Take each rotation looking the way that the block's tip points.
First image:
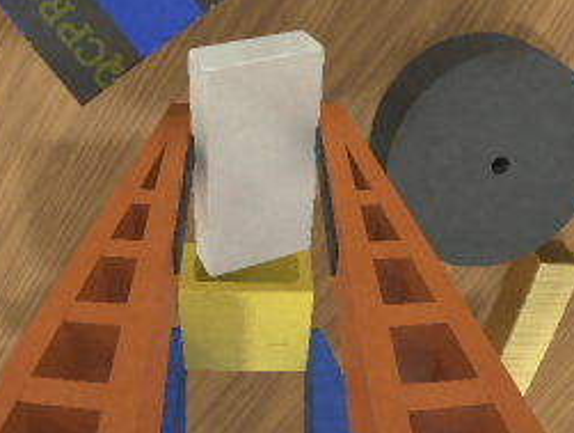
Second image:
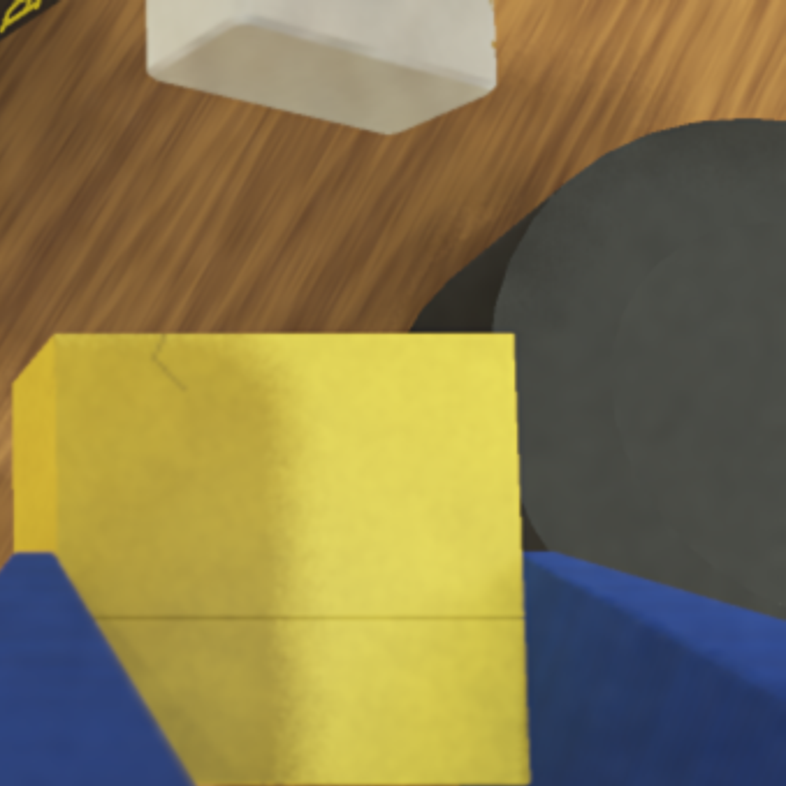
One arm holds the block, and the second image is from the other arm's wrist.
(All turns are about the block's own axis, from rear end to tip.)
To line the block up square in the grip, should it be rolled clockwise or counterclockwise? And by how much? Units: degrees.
Clockwise, 25°

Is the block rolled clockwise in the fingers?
No

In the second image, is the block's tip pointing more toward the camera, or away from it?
Toward
